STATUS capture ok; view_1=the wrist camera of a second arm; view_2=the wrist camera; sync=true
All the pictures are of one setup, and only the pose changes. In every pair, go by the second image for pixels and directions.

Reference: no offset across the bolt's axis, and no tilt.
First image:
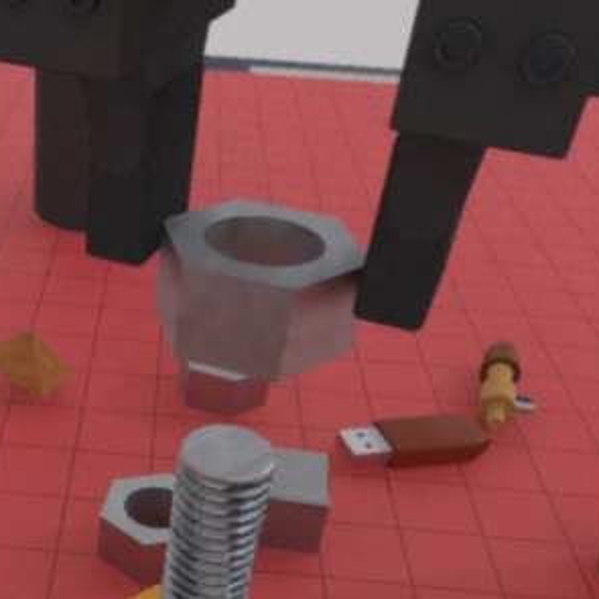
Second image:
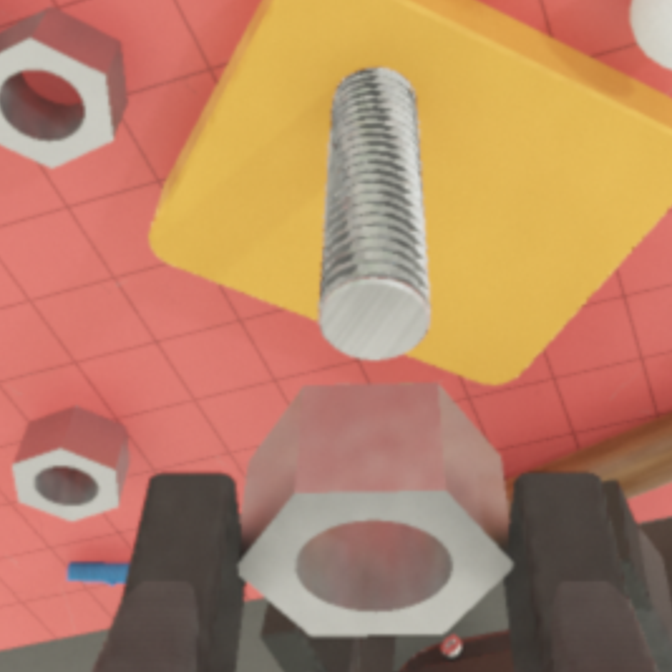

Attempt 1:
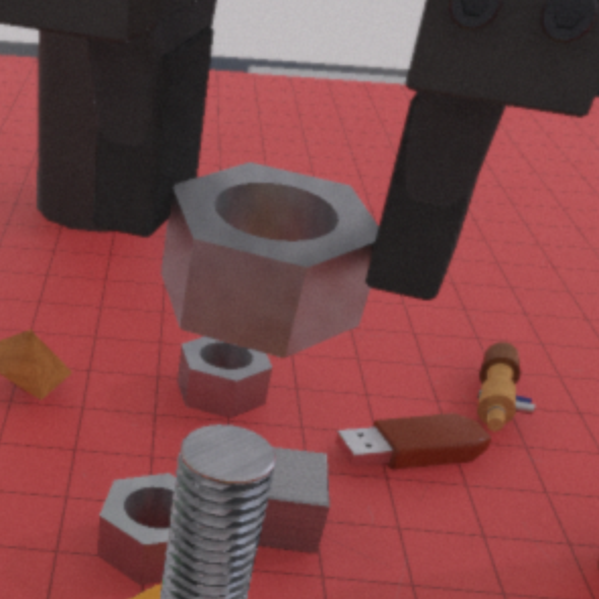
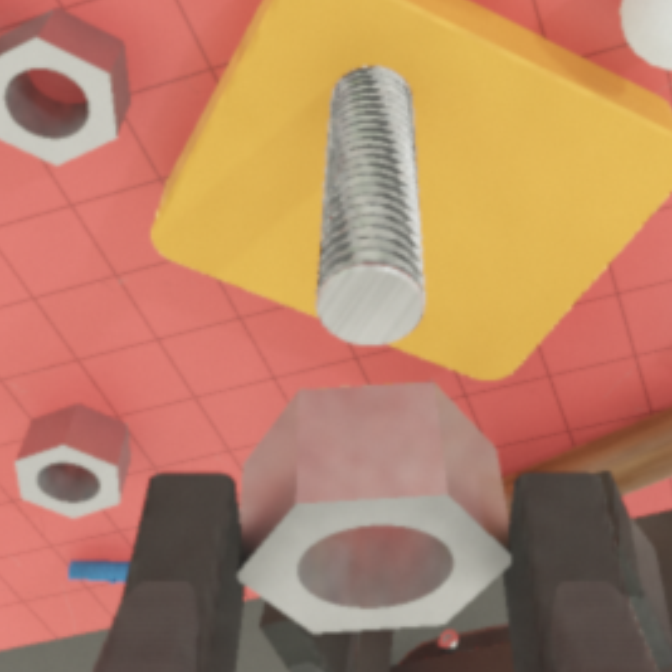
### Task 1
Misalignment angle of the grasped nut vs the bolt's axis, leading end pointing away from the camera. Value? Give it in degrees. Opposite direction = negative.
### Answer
-4
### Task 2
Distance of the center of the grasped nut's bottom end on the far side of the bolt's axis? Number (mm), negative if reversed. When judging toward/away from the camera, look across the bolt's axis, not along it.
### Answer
-1.6
